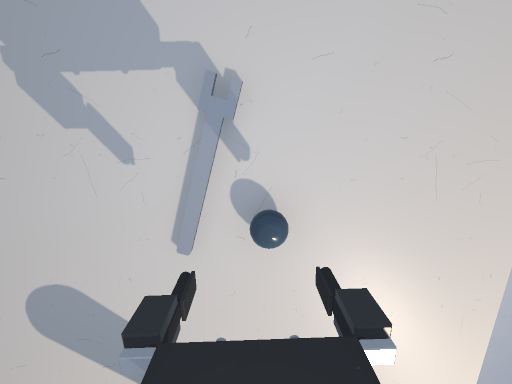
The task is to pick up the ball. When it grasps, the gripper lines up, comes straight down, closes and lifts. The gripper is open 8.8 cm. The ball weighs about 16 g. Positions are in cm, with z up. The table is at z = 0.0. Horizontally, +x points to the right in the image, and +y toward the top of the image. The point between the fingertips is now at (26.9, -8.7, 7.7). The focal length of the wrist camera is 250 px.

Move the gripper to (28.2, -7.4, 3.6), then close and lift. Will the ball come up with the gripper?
No

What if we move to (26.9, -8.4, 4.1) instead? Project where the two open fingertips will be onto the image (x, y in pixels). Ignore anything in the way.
(204, 251) and (305, 248)

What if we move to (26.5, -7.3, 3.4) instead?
(201, 236) and (300, 233)
